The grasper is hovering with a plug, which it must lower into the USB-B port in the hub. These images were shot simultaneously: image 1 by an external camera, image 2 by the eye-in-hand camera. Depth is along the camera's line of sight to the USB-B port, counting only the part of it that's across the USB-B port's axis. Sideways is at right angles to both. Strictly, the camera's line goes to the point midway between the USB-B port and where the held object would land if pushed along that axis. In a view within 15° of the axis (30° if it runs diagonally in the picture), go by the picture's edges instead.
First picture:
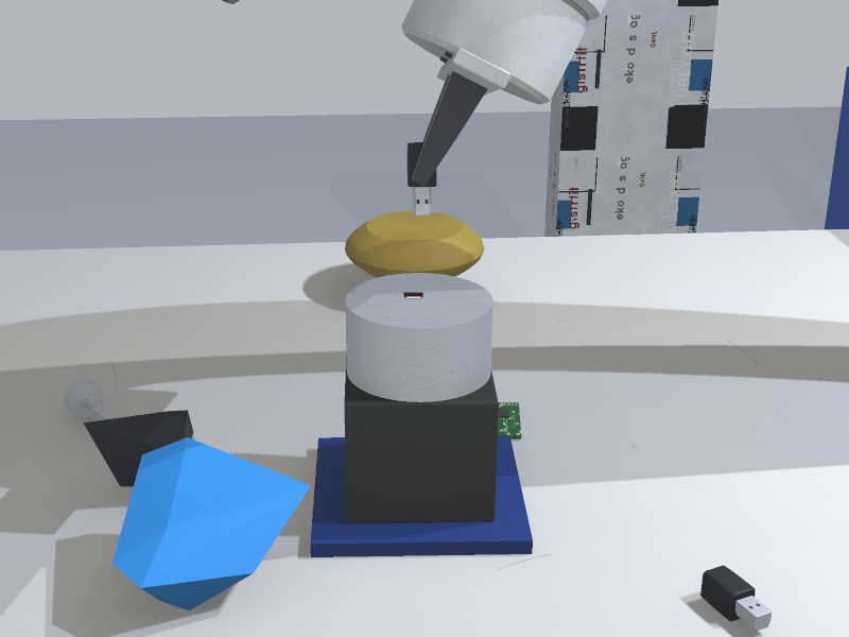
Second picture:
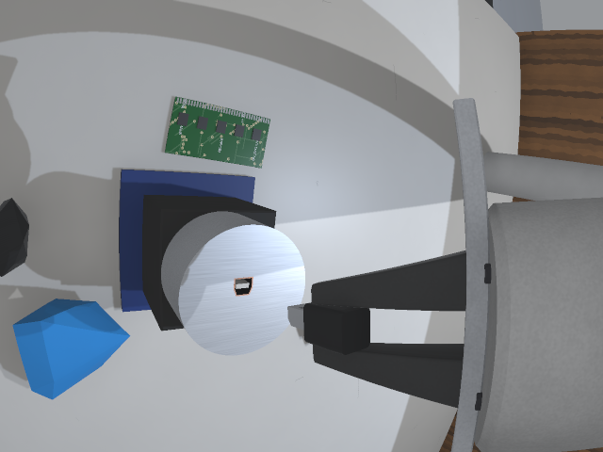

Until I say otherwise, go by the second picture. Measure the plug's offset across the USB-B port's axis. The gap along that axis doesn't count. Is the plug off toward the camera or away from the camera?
away from the camera
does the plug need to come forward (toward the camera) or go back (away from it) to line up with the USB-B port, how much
forward, 1.3 mm
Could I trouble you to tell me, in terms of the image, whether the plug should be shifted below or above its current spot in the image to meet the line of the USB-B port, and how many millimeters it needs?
Below, 4.1 mm
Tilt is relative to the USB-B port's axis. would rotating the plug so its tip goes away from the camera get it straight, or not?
no
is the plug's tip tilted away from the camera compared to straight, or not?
yes
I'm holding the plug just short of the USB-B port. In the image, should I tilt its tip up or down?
Up
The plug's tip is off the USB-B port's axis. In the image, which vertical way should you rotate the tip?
Up
